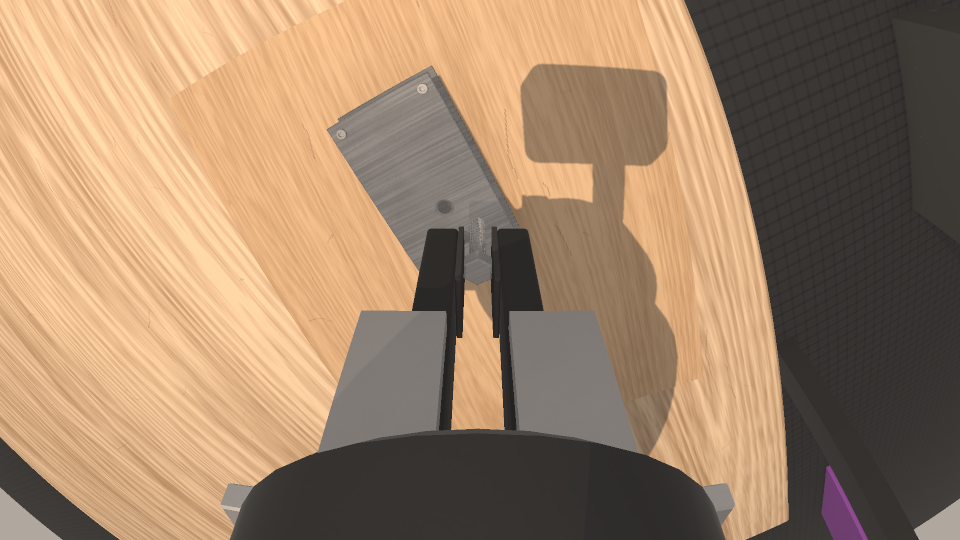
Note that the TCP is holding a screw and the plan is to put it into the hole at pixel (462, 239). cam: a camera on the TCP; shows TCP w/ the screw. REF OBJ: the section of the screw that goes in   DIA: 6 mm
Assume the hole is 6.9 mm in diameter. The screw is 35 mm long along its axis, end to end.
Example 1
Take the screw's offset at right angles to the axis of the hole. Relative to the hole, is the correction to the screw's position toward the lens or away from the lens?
Away from the lens

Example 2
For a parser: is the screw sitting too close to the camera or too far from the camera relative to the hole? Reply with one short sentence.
It is too close to the camera.

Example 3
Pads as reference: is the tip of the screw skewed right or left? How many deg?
0.5 degrees left
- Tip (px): x=477, y=223
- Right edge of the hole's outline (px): x=469, y=239
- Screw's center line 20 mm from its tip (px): x=477, y=250
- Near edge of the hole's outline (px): x=463, y=232
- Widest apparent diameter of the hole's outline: 14 px
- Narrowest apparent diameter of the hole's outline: 12 px
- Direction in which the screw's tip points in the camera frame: [-0.01, -0.54, 0.84]
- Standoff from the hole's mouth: 44.5 mm
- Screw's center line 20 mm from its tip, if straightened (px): x=477, y=248
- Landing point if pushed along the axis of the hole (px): x=477, y=182
